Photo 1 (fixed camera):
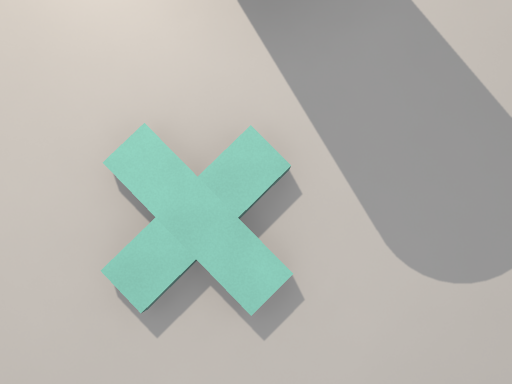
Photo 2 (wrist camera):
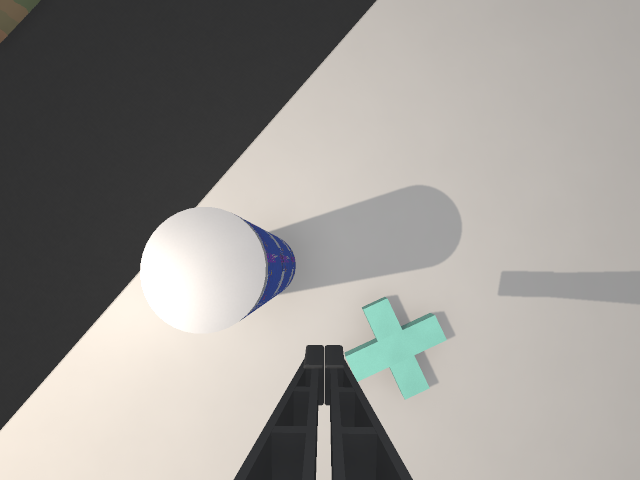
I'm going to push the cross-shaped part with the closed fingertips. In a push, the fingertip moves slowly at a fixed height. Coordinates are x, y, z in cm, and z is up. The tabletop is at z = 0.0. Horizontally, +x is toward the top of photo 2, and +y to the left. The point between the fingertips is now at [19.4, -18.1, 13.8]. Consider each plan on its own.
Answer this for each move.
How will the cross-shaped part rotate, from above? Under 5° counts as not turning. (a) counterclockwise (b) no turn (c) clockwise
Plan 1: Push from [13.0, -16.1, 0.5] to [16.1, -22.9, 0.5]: b
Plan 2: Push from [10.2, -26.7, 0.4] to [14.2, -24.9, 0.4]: b
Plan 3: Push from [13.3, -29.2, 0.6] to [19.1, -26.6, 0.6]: a
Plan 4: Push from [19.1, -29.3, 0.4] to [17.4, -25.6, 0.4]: b
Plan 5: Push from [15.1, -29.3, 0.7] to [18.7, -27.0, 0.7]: a
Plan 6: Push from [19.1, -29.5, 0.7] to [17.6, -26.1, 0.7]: b
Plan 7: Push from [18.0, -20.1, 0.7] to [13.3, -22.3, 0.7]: a
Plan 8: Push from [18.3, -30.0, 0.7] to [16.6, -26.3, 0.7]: c
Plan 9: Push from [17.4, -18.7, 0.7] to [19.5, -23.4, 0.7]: c
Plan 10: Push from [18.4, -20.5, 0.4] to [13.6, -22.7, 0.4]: a
